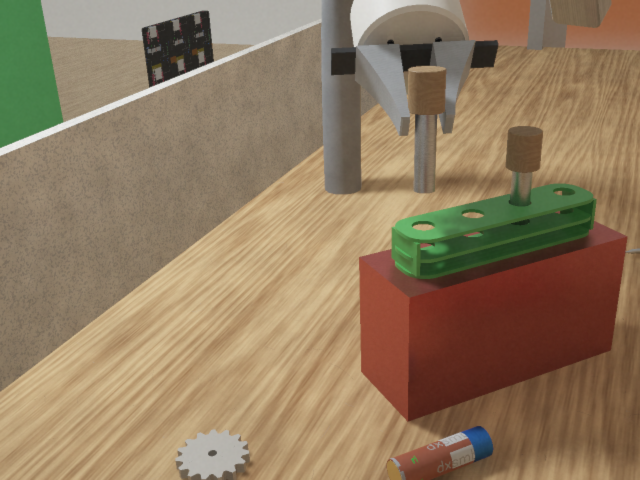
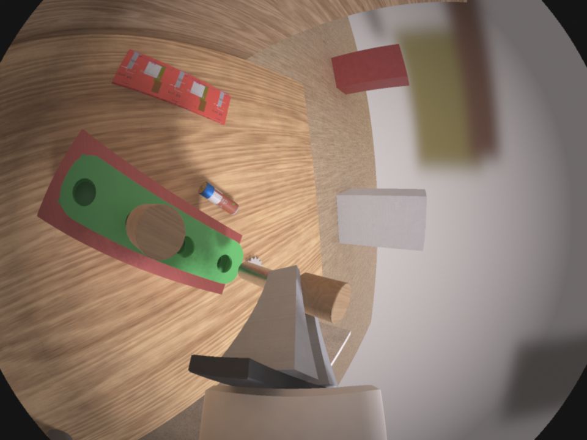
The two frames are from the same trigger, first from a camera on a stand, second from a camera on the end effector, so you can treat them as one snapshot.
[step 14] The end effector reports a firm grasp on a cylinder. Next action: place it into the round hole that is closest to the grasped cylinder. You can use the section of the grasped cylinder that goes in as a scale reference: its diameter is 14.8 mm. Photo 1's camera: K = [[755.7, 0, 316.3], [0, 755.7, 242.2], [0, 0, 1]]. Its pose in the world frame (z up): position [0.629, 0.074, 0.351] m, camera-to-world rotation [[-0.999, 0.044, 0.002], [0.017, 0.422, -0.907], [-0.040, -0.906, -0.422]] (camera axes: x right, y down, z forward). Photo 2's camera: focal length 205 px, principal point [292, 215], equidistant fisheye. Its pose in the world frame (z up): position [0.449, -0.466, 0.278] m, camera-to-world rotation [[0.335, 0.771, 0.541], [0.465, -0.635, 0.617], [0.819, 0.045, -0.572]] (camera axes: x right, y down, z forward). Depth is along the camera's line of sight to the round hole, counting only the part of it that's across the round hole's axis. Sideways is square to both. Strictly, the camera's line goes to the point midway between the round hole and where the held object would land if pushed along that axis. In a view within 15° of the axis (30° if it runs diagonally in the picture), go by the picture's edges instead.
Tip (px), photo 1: [424, 190]
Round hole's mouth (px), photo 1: [423, 225]
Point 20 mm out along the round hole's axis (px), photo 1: [424, 199]
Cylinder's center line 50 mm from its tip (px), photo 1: [426, 119]
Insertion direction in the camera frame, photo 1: [0.04, 0.91, 0.42]
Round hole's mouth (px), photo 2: [224, 263]
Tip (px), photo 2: [245, 270]
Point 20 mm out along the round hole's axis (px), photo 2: [239, 268]
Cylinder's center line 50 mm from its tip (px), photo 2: [295, 288]
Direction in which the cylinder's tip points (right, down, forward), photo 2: [-0.79, -0.07, 0.61]
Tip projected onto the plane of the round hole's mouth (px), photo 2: [225, 263]
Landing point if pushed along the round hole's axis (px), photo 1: [423, 225]
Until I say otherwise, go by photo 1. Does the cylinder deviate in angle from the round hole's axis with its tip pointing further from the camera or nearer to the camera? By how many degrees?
Nearer, 3°
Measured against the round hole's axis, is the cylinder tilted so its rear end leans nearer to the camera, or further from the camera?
Further
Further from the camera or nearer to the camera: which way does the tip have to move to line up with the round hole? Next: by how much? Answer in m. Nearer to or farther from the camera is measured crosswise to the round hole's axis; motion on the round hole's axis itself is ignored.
Further, 0.0005 m
